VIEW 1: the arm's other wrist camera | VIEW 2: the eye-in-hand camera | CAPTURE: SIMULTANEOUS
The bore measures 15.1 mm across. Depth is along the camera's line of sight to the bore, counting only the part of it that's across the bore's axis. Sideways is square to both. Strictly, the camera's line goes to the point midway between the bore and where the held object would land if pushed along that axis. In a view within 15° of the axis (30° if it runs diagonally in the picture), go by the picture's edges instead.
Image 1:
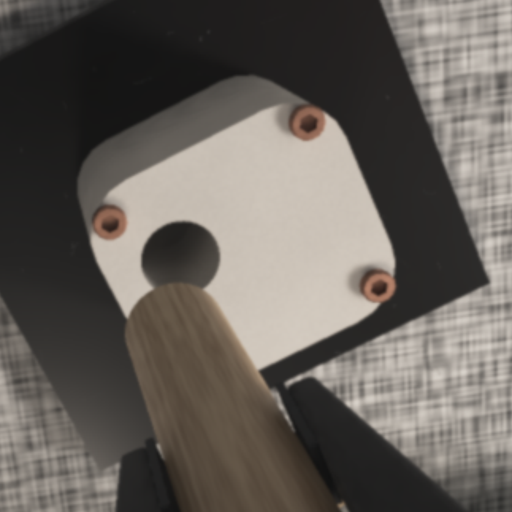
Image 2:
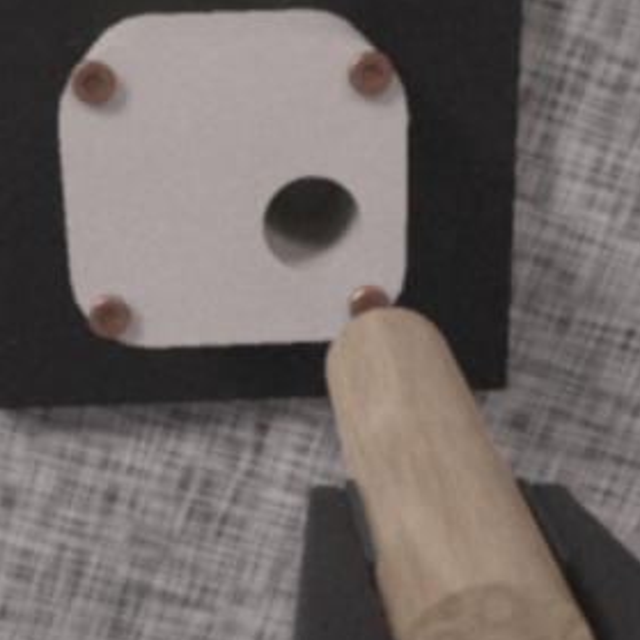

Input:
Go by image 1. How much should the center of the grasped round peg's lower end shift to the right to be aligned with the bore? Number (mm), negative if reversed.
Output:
+5.8
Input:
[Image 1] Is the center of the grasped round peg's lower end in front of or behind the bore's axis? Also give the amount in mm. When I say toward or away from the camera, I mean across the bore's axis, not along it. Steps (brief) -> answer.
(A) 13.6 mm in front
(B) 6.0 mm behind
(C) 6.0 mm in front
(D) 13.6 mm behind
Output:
Image 1: leading end at (175, 330), bore at (180, 259)
Image 2: leading end at (387, 366), bore at (312, 224)
Let g be the gap along the axis, d the offset away from image 1's camera, and s the offset to the right in image 1
s ≈ -5.8 mm
In image 1 it looks 8.8 mm out along the axis: 0.34 g + 0.94 d + 0.04 s = 8.8
In image 2 it looks 18.8 mm out along the axis: 0.27 g - 0.93 d - 0.27 s = 18.8
Solving: g = 43.2 mm, d = -6.0 mm
=> C
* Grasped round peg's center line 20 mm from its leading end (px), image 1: (201, 388)
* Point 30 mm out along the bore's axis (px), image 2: (329, 284)
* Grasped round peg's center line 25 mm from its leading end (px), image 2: (418, 454)
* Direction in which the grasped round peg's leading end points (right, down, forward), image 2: [-0.02, -0.32, 0.95]
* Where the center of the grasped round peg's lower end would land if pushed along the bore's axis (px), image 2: (350, 263)
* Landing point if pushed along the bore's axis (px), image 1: (138, 245)
